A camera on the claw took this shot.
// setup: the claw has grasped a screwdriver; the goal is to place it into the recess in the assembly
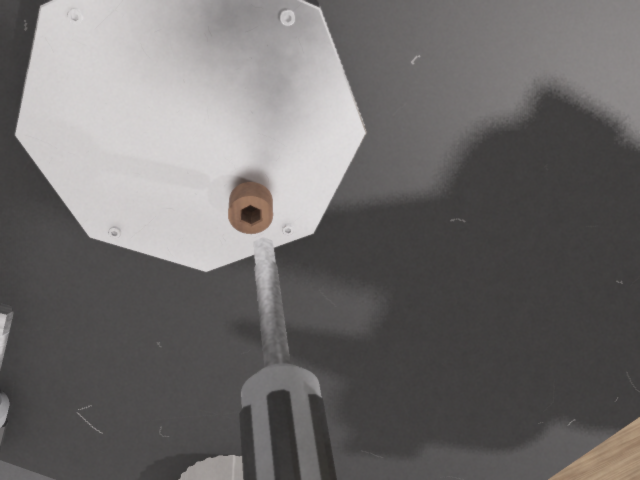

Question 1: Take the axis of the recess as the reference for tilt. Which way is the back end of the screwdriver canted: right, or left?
It's canted right.

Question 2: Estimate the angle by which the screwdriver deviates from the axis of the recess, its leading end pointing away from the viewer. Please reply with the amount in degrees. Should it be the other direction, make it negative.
-7.5
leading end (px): [263, 244]
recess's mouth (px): [250, 215]
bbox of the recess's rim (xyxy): [240, 206, 260, 224]
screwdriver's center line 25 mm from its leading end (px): [270, 307]
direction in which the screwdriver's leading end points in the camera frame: [-0.14, -0.67, 0.73]
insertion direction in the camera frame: [-0.07, -0.57, 0.82]
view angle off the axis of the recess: 32.5 degrees
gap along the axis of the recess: 15.8 mm
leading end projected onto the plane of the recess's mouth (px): [263, 215]
